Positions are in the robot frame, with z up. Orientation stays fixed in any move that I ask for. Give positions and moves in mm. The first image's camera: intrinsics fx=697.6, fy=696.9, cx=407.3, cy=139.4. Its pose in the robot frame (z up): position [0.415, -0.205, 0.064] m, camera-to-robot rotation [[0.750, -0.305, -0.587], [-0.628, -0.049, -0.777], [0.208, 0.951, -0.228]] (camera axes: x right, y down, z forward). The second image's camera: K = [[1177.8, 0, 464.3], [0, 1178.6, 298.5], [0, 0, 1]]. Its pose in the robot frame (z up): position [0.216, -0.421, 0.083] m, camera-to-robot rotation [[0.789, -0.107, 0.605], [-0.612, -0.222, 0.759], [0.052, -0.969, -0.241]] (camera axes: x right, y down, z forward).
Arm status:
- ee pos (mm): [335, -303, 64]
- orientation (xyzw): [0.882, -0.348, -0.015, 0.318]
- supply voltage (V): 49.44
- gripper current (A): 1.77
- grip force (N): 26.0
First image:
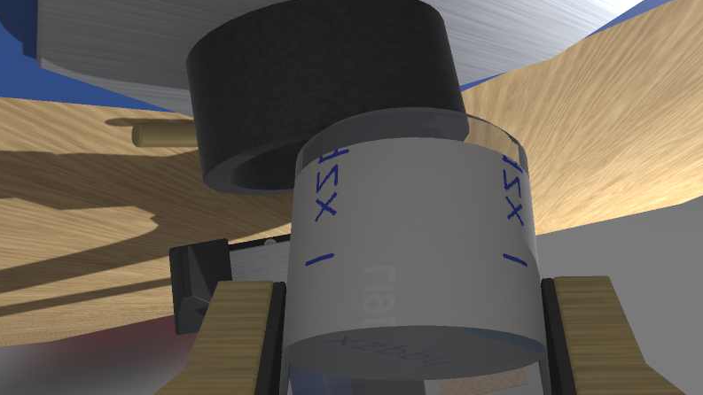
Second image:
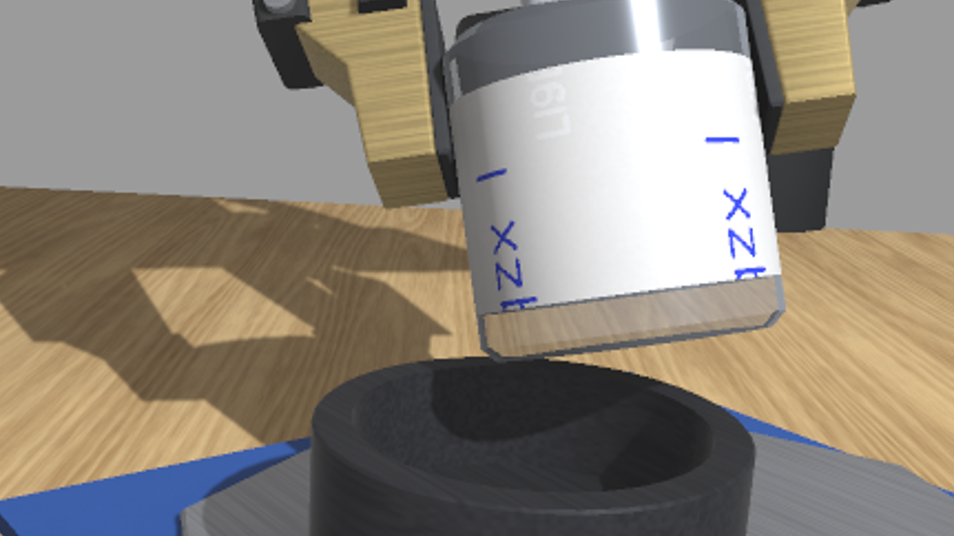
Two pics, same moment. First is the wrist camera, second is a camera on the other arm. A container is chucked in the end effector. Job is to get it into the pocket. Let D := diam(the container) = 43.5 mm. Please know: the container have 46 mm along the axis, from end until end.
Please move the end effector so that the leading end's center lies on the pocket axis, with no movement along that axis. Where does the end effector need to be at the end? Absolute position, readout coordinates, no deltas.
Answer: [313, -307, 64]

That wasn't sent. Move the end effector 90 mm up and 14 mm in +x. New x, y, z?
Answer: [349, -303, 154]
